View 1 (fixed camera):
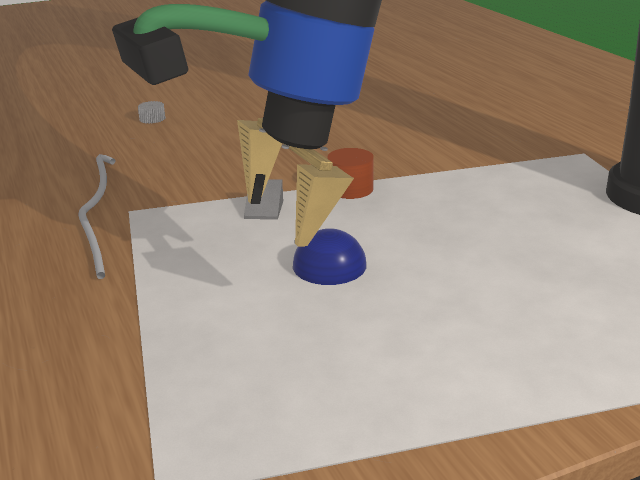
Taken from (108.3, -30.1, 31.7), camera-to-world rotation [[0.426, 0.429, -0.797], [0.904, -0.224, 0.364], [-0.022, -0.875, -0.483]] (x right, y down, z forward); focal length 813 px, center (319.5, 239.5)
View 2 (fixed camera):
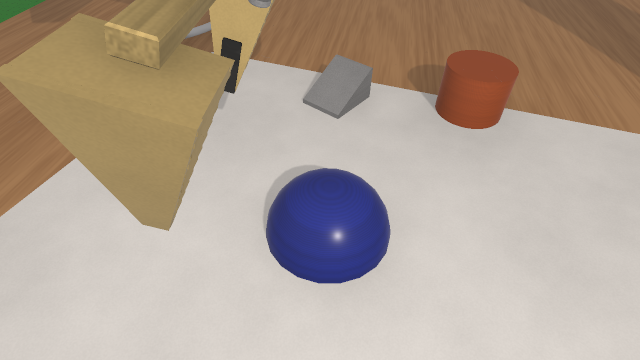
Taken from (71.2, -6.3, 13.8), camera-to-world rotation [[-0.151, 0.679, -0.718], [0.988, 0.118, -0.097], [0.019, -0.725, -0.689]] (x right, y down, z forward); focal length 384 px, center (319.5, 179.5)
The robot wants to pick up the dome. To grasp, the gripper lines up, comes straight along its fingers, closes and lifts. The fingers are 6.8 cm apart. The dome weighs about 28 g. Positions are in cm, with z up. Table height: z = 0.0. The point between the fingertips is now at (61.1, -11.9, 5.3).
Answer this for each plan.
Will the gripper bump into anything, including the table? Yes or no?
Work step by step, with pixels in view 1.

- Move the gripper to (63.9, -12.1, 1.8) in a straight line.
Path of the gripper's tip: (276, 222) to (291, 284)
Height above the table: 5.3 cm to 1.8 cm
Nothing is in the way.
Answer: No
